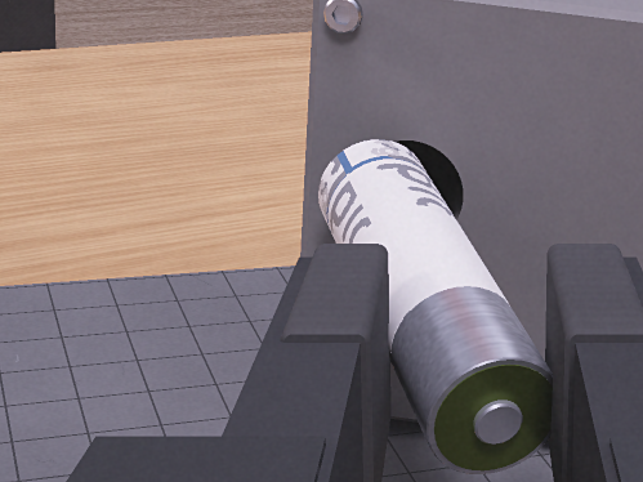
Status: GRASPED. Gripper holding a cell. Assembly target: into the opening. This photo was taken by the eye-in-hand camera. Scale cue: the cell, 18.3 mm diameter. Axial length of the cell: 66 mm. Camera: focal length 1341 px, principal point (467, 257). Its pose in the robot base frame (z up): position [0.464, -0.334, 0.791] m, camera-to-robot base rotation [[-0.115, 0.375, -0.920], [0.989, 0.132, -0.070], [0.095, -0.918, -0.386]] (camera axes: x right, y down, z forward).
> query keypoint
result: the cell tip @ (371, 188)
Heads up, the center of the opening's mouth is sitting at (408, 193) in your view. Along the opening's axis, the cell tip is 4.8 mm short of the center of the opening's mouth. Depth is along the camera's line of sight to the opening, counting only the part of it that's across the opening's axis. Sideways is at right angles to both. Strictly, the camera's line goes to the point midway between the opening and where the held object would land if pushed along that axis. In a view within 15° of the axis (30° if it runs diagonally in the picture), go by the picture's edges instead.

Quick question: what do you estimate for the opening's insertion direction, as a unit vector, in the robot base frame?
[-1.00, 0.00, 0.00]
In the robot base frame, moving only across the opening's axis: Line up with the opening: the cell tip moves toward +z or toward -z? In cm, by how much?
0.17 cm -z
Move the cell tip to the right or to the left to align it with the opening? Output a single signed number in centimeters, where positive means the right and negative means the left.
0.59
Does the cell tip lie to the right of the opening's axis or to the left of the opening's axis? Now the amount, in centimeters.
0.59 cm left
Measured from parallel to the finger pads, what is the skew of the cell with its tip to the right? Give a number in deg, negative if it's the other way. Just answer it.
-17.6
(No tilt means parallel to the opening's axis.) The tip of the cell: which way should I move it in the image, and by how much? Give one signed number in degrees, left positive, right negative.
-25.6°
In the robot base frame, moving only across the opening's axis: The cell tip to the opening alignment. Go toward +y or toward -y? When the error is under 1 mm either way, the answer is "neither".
+y
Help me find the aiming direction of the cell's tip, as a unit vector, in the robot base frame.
[-0.90, -0.42, 0.11]
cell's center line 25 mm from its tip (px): (411, 262)
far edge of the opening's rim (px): (385, 237)
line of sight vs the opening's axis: 21.4 degrees
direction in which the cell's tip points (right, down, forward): [-0.30, -0.49, 0.82]
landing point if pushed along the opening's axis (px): (376, 179)
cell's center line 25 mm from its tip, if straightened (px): (341, 243)
